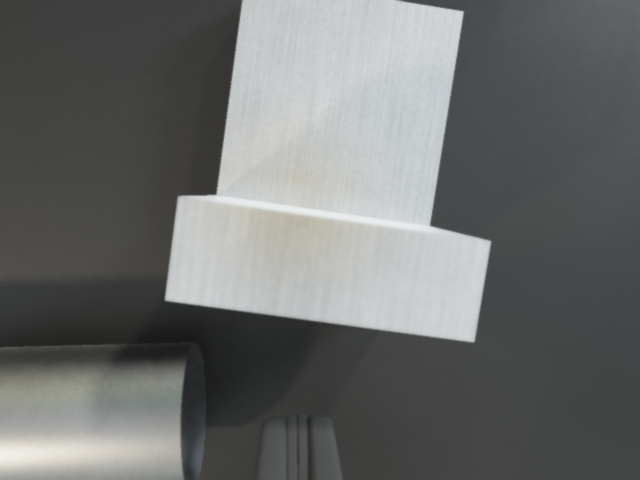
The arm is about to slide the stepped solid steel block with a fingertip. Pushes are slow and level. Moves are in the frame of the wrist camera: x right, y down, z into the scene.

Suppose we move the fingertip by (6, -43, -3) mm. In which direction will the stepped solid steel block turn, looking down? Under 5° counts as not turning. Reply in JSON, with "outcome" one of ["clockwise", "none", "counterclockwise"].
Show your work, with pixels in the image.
The push goes from (297, 427) to (324, 235).
In the image, it goes mostly up.
The center of mass is at (328, 183). Projected to the push's height, it's at (333, 182).
The push's line passes through the center of mass.
Pushing up, through the center of mass, slides it with almost no turn.
Answer: {"outcome": "none"}
